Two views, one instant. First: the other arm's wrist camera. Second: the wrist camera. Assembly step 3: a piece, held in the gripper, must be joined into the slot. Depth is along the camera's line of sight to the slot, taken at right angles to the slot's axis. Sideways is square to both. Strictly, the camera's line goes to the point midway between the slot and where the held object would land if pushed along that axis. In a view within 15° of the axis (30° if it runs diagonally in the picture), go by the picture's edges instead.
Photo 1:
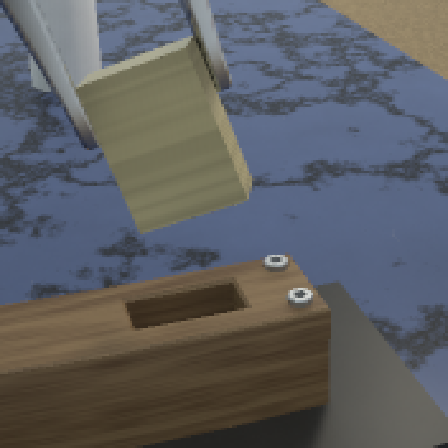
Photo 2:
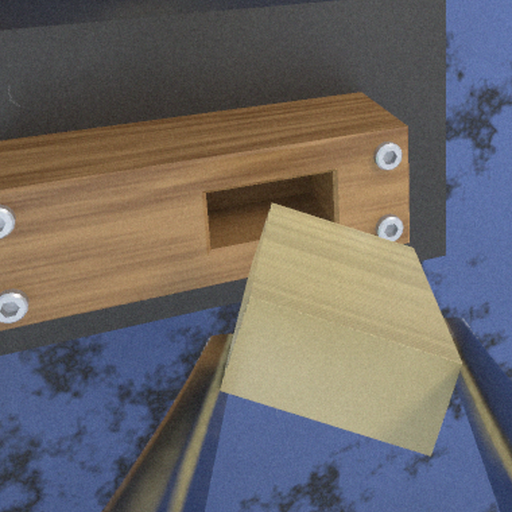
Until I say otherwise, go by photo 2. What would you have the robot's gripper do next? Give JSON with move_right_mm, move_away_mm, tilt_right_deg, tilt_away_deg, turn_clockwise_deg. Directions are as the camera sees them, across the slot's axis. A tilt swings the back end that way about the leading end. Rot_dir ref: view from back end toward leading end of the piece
{"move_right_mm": -5.4, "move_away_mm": -0.3, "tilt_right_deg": 11, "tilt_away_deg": 16, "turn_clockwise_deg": -22}
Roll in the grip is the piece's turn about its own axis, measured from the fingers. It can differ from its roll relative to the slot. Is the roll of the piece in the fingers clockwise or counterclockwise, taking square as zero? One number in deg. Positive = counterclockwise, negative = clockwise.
-22
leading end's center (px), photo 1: (197, 206)
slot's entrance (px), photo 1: (185, 303)
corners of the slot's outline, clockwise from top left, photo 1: (124, 299), (232, 279), (247, 305), (134, 328)
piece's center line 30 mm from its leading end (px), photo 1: (146, 87)
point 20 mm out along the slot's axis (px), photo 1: (178, 229)
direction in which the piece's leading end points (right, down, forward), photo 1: [0.36, 0.89, 0.26]
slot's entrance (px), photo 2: (273, 211)
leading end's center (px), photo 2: (332, 256)
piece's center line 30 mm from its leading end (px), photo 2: (339, 348)
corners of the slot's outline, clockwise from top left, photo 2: (206, 194), (333, 172), (336, 226), (211, 251)
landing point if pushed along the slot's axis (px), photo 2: (296, 198)
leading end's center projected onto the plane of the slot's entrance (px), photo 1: (203, 295)
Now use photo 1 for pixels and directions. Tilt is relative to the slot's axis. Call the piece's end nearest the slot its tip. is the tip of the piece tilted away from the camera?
no
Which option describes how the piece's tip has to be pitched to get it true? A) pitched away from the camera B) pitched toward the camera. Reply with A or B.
A
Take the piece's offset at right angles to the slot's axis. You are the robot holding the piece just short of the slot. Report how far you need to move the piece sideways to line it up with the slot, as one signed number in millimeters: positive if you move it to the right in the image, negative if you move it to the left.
-4.5 mm
